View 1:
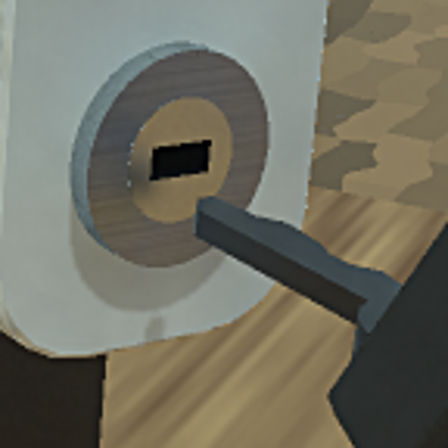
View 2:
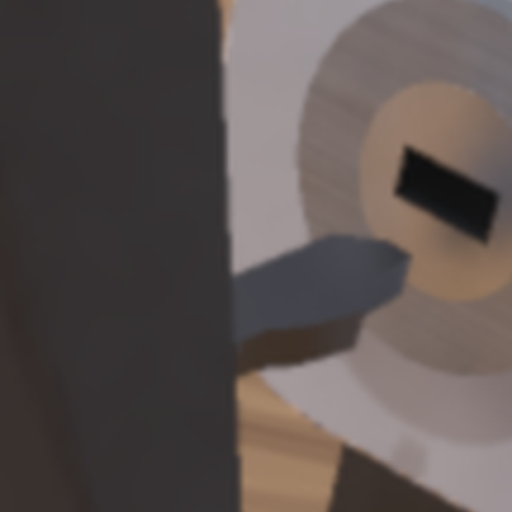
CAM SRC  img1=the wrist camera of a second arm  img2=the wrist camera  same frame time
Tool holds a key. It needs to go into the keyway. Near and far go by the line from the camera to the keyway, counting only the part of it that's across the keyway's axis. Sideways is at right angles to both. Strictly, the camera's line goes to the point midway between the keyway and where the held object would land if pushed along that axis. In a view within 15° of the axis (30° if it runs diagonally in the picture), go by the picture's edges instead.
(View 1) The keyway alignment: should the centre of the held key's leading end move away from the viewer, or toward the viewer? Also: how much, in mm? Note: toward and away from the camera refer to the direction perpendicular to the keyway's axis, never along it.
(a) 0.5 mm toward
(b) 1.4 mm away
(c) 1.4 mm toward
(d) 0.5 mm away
c

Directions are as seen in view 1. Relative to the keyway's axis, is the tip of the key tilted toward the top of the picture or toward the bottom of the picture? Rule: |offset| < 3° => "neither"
neither

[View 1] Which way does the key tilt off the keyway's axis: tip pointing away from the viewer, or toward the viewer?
away

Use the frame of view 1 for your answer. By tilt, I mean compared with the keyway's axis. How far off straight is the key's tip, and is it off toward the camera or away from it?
2.0°, away from the camera

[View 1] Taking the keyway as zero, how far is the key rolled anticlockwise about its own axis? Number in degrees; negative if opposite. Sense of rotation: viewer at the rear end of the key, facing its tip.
-2.8
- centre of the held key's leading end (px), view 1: x=203, y=209
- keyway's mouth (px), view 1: x=180, y=160
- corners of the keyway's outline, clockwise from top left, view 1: x=152, y=147, x=211, y=139, x=207, y=172, x=149, y=181
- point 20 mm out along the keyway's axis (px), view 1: x=330, y=230
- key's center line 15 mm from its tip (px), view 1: x=311, y=266
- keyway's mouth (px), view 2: x=446, y=194
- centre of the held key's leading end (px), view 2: x=395, y=267
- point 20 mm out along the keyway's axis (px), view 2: x=260, y=285
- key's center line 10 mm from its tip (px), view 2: x=298, y=311
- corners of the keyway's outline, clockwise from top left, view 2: x=405, y=142, x=502, y=193, x=487, y=246, x=392, y=195
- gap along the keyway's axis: 4.2 mm
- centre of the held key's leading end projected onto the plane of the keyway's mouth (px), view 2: x=429, y=249
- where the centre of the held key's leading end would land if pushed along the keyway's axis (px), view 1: x=175, y=195

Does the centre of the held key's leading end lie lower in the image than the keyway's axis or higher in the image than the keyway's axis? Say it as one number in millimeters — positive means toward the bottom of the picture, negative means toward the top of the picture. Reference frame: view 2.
2.3

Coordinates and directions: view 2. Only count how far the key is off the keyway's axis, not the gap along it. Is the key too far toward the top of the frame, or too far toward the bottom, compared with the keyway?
Too far toward the bottom
